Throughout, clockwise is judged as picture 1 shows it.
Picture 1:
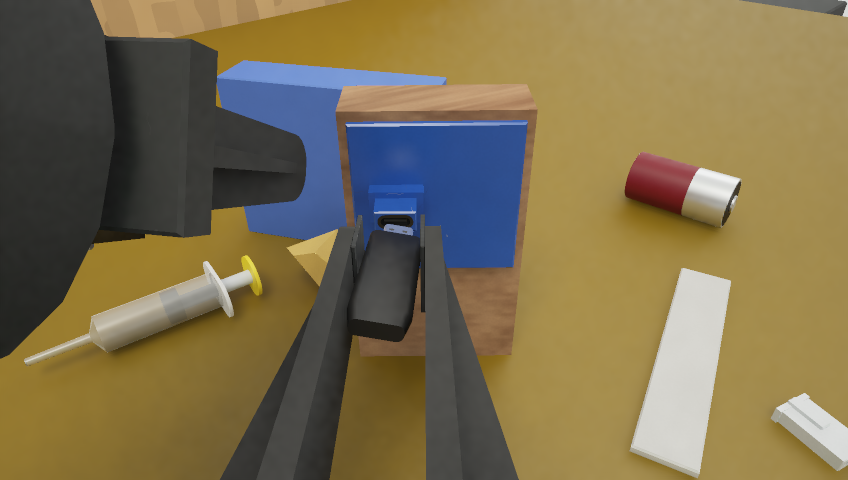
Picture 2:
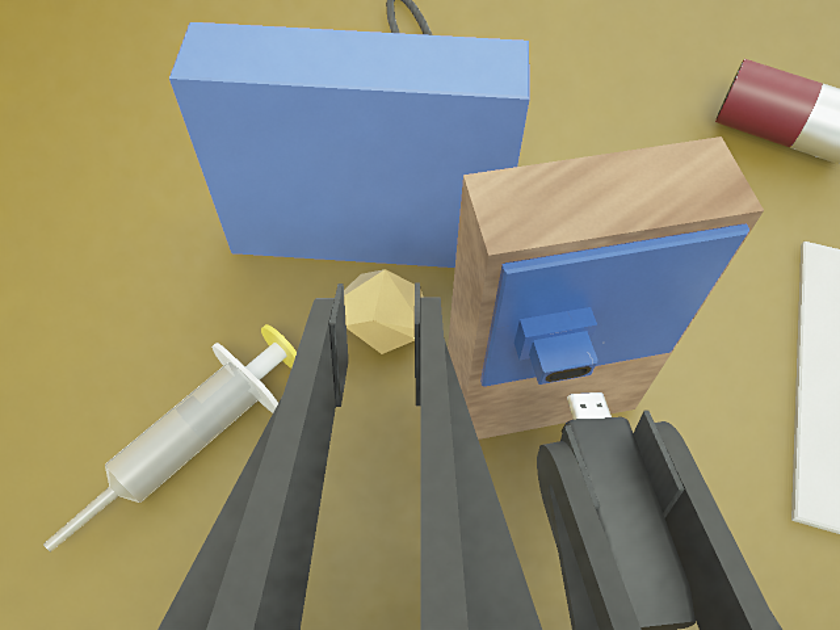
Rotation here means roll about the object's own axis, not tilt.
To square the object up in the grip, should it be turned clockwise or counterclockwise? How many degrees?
Counterclockwise, 10°
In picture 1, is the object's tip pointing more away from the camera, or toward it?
Away
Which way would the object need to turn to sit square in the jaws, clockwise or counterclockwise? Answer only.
Counterclockwise
